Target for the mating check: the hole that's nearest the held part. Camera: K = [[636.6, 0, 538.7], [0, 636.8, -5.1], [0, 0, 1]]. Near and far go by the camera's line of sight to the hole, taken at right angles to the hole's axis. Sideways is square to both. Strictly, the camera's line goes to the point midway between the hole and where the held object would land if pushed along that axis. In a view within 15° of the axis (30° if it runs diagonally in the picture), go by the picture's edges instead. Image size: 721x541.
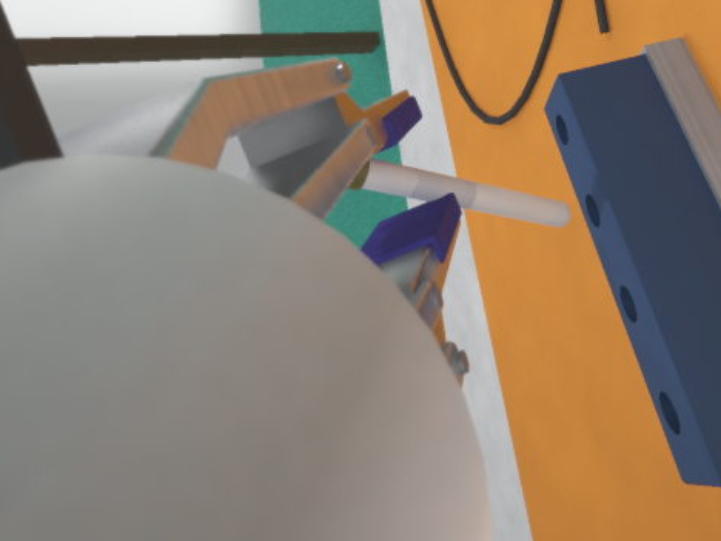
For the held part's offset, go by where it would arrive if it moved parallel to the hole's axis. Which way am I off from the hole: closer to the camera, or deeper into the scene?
Closer to the camera.
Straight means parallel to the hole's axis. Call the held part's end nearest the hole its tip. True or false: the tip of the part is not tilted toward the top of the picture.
True
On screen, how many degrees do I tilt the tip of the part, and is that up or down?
20°, up
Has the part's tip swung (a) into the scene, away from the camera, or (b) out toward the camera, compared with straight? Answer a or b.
a
